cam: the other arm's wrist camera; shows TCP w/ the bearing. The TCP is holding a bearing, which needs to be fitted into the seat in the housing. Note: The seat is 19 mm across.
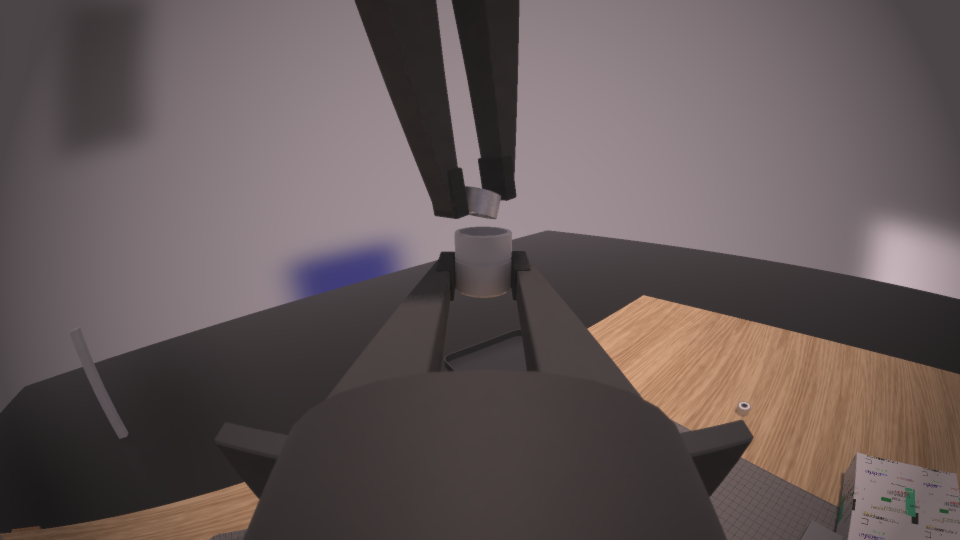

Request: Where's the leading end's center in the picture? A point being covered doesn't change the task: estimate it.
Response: [472, 214]
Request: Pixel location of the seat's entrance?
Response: [483, 231]
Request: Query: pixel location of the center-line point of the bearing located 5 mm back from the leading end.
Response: [475, 201]
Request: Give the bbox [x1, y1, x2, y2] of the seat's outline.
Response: [459, 227, 507, 235]
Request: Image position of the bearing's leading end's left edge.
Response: [449, 209]
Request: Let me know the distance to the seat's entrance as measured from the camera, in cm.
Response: 14.1 cm
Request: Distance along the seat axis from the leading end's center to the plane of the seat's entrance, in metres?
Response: 0.007 m
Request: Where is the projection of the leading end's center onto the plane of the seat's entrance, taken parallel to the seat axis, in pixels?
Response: [472, 232]
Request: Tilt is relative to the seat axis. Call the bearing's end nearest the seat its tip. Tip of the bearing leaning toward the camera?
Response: Yes
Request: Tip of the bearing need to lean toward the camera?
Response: No
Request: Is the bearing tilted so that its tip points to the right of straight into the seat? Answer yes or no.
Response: no
